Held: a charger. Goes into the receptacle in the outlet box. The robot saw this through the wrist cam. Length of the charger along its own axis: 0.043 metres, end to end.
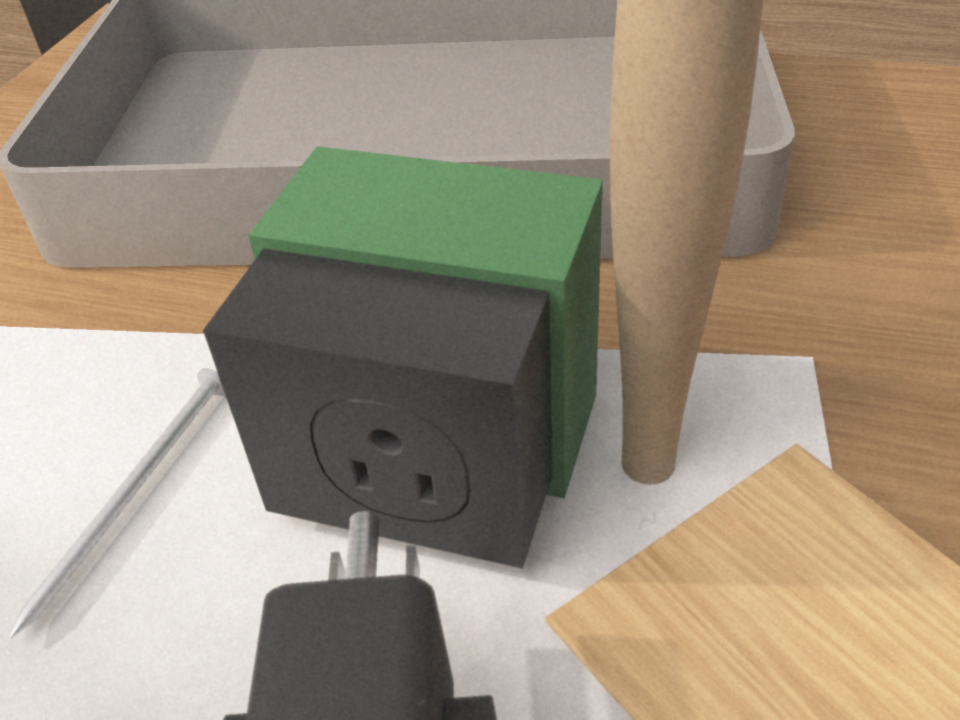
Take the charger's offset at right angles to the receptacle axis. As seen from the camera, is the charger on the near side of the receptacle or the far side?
near

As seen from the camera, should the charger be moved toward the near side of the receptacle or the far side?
far

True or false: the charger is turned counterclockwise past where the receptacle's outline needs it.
True

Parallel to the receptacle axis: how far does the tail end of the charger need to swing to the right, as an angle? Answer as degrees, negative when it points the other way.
-17

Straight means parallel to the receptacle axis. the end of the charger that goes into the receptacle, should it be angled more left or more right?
right

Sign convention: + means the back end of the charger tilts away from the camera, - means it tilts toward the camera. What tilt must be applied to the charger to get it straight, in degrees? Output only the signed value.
+8

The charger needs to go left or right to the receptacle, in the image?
Left

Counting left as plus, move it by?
2.7 mm
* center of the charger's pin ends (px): x=370, y=540
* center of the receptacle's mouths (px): x=389, y=464
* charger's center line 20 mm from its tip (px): x=364, y=648
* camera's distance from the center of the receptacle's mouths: 17.7 cm
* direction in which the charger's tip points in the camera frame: [-0.03, -0.68, 0.73]
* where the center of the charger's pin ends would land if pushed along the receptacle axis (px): x=406, y=463
